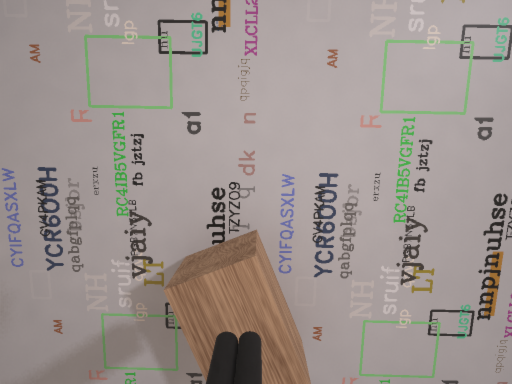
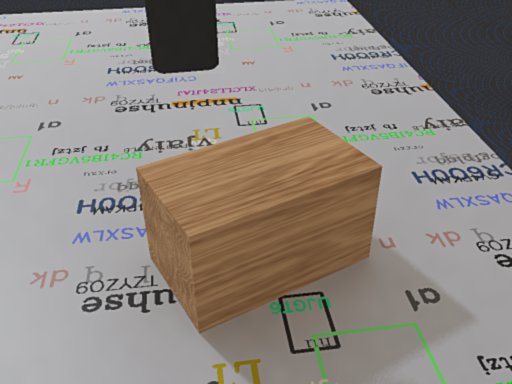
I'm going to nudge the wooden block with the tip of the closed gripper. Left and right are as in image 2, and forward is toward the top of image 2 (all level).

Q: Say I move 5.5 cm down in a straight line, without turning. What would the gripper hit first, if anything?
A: The wooden block
